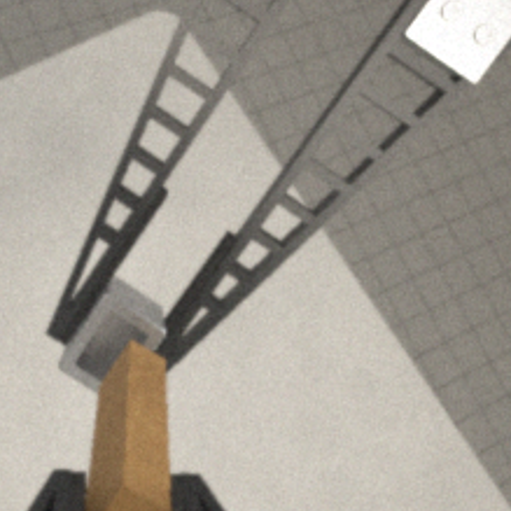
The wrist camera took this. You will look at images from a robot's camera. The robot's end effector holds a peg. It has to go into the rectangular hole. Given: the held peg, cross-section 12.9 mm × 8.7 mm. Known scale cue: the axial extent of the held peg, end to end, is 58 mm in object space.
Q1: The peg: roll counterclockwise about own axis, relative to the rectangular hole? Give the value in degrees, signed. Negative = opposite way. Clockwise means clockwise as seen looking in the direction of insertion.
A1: 2
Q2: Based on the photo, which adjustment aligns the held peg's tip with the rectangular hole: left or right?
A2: Left
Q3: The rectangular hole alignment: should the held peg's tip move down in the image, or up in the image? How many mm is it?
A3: 4.7 mm up
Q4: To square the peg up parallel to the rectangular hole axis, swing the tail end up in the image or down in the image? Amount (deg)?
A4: 9° up
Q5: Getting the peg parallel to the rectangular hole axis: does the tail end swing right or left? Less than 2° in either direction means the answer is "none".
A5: none
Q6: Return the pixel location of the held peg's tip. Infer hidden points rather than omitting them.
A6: (132,373)
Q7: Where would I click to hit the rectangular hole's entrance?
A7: (111,350)
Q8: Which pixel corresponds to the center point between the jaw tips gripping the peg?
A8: (125,491)
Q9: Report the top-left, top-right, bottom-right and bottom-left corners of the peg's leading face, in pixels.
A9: (130,339), (165,359), (133,405), (99,386)
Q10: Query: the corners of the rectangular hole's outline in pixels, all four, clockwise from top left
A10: (110,310), (149,335), (112,389), (73,364)
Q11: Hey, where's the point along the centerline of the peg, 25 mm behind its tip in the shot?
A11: (129,428)
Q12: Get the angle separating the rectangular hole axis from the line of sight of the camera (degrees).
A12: 14
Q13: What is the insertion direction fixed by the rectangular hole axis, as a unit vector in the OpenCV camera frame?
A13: [0.04, -0.20, 0.98]
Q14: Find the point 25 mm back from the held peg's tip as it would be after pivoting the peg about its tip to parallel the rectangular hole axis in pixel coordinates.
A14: (130,408)
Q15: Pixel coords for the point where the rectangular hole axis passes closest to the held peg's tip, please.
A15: (111,351)
